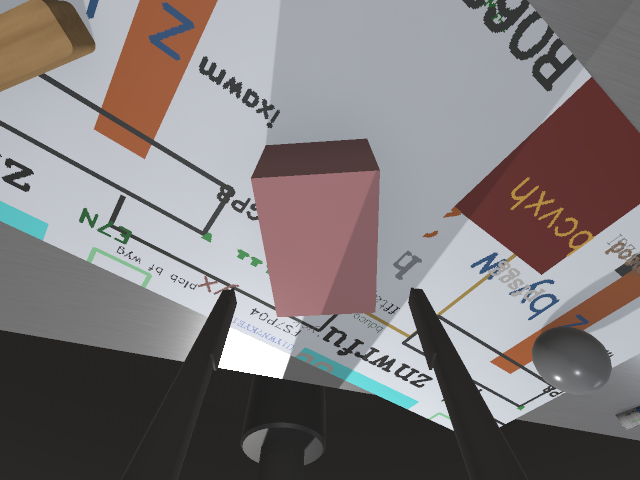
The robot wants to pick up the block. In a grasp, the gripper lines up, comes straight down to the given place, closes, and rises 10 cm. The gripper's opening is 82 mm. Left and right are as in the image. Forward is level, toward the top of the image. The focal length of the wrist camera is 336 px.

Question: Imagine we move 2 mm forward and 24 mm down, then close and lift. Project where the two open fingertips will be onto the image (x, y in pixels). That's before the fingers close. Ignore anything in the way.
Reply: (244, 261) and (399, 260)

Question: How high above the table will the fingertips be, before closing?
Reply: 54 mm

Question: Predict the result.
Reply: The fingers miss it, and close on air.

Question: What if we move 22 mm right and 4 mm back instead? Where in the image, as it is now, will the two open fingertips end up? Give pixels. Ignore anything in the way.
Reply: (282, 301) and (454, 300)

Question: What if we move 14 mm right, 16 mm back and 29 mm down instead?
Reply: (274, 282) and (418, 281)

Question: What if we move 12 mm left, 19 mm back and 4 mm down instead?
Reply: (218, 318) and (378, 317)

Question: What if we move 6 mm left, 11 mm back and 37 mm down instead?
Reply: (242, 267) and (383, 266)

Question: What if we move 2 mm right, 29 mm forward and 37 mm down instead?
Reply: (247, 206) and (406, 205)
